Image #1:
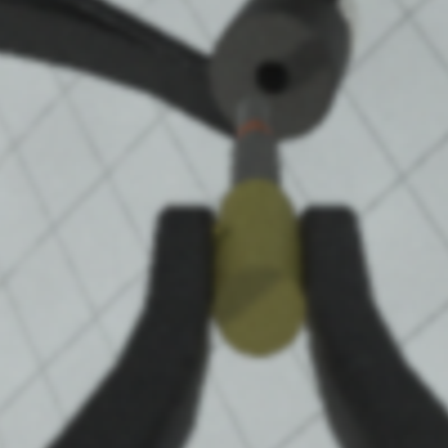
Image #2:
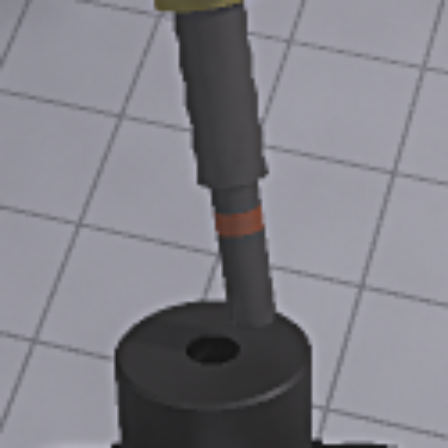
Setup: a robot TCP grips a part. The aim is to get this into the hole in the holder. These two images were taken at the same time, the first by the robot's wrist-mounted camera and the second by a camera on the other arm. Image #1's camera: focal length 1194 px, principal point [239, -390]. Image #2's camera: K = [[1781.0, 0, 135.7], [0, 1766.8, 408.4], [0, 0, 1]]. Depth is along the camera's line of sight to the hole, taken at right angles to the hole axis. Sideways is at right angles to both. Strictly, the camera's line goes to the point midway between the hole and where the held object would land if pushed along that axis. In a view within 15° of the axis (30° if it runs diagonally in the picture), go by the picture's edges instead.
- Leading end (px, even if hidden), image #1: [253, 109]
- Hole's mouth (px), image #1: [271, 77]
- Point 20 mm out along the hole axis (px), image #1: [236, 140]
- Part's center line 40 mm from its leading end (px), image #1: [258, 273]
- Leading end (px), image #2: [253, 321]
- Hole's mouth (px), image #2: [212, 349]
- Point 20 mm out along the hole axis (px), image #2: [204, 154]
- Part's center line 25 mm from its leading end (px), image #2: [214, 49]
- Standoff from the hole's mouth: 3.0 mm
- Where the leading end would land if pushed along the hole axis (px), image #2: [254, 348]
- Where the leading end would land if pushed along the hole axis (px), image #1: [258, 100]

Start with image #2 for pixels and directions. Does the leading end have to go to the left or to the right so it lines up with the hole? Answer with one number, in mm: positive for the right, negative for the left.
-3.8

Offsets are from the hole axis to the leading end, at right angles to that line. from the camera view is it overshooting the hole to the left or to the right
to the right

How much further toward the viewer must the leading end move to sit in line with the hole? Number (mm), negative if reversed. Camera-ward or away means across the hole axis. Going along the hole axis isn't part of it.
-0.1

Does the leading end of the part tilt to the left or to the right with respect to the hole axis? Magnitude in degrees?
Right, 6°

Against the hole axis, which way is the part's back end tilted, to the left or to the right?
Left

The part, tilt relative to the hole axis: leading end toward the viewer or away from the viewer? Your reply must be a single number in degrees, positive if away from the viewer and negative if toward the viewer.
-12

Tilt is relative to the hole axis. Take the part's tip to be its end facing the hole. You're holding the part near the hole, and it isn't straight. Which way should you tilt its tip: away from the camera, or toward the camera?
away
